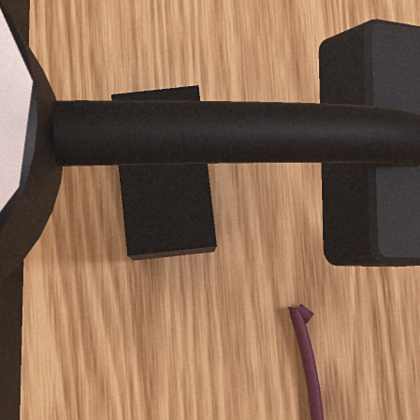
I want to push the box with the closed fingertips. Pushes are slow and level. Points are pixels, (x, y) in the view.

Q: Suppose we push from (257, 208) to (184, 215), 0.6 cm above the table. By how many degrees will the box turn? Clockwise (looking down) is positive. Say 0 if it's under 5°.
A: 18
